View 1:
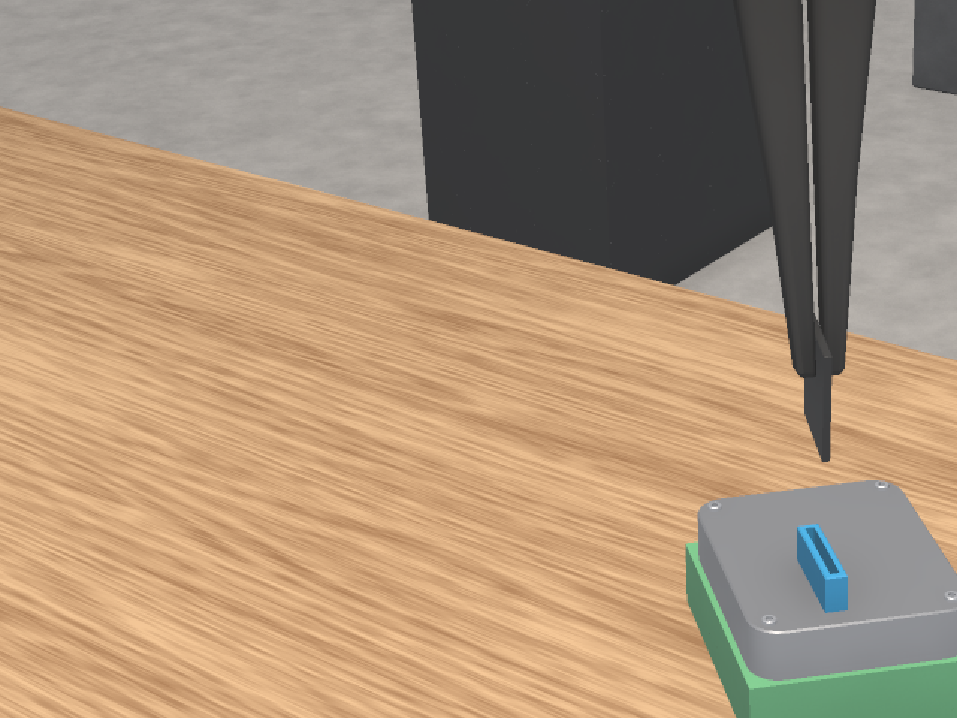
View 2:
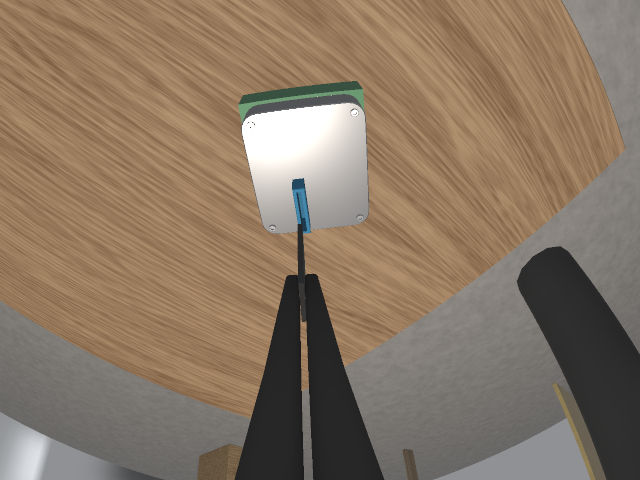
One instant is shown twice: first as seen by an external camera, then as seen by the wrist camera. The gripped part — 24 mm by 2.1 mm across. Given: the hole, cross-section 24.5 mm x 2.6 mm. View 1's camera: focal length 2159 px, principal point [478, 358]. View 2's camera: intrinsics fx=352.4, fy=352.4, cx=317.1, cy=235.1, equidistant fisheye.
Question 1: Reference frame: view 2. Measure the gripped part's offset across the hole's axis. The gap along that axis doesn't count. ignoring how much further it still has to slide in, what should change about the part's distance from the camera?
make it farther

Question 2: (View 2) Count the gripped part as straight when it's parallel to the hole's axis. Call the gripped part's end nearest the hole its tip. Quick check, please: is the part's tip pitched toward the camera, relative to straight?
Yes

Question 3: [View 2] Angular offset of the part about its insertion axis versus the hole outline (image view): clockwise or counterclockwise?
clockwise

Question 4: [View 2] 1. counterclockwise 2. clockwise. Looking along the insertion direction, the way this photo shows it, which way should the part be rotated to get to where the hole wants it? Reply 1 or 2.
1

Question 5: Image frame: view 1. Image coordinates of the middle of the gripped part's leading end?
[817, 437]

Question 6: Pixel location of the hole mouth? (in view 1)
[822, 550]

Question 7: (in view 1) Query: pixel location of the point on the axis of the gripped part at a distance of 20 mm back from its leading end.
[818, 372]

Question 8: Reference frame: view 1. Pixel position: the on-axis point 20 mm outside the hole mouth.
[822, 485]

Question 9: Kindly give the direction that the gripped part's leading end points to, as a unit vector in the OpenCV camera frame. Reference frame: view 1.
[0.07, 0.86, 0.51]

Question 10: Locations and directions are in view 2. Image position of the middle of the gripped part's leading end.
[301, 244]

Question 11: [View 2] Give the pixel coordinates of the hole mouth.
[301, 212]

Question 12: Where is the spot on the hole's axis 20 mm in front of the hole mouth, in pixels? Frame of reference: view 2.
[302, 236]

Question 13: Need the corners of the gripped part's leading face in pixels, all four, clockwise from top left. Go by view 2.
[297, 223], [302, 223], [305, 263], [300, 263]

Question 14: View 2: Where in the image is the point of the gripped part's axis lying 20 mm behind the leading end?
[302, 279]

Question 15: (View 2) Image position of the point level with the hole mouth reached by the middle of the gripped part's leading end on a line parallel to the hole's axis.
[300, 205]

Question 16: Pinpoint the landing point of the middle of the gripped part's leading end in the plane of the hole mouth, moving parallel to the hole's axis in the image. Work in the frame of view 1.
[816, 541]
